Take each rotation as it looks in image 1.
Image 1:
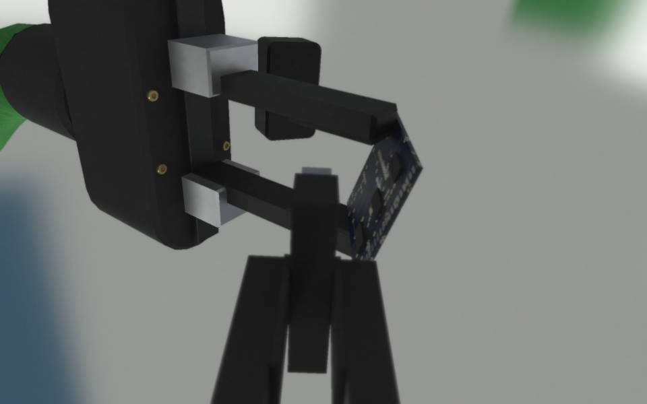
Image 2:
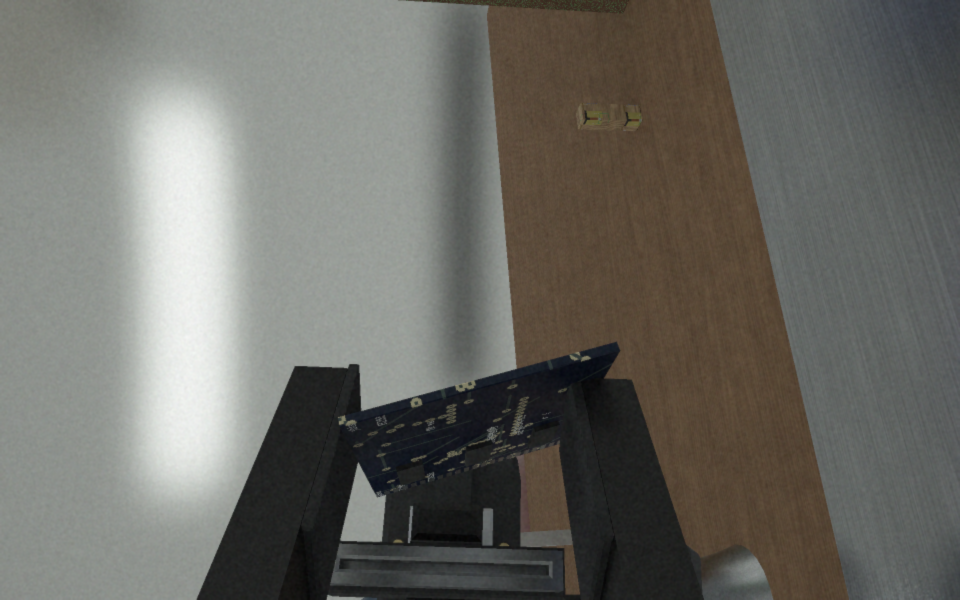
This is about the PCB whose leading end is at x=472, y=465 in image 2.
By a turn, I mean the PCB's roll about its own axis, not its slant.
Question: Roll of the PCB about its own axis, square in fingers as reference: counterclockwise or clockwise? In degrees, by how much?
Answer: 18 degrees clockwise

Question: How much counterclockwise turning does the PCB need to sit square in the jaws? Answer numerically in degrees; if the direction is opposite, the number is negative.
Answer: 18

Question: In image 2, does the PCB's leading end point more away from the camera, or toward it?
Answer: Away
